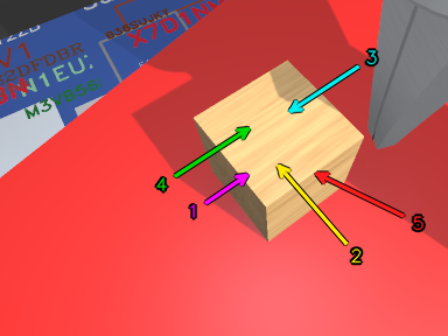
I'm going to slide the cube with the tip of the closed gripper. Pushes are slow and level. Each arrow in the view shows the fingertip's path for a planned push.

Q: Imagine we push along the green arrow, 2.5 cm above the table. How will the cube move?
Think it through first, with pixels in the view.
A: The push goes from [175, 175] to [248, 129].
In the view, it goes mostly right.
The center of mass is at [277, 156].
The push's line passes above the center of mass.
Pushing right, above the center of mass, turns it clockwise.
Answer: It slides, and turns clockwise by about 40° (seen from above).
